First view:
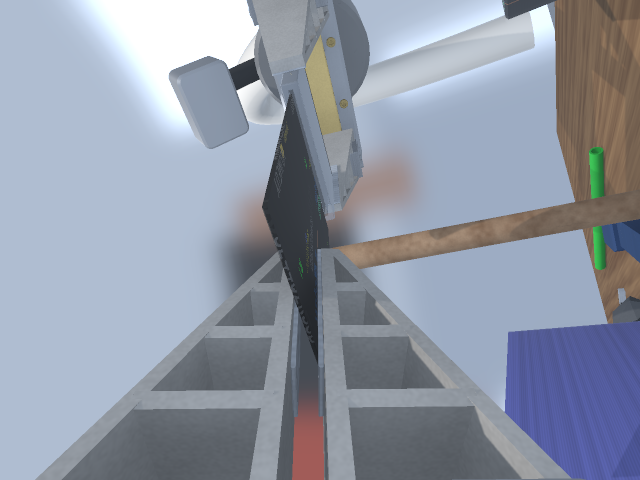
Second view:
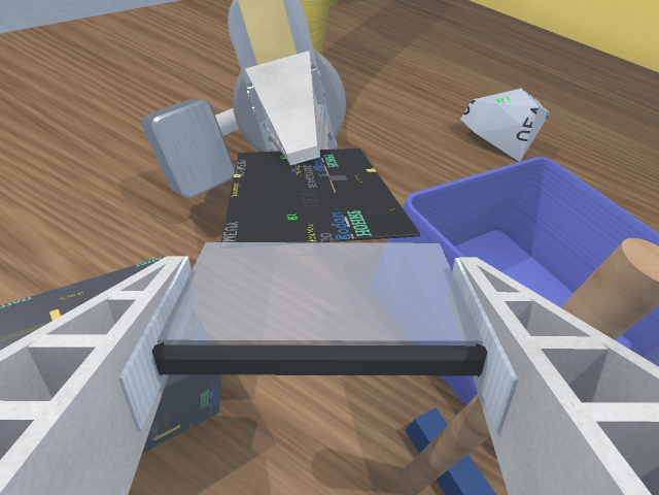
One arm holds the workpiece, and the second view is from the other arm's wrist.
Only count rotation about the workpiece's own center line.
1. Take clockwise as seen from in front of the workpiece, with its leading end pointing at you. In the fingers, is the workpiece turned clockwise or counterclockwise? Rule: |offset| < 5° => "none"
clockwise
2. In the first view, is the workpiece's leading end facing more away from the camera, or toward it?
away
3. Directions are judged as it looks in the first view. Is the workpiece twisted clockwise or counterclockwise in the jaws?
counterclockwise
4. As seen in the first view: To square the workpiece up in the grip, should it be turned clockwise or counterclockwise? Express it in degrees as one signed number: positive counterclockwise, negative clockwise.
-14
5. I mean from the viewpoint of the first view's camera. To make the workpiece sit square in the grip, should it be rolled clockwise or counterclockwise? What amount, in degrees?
clockwise, 14°
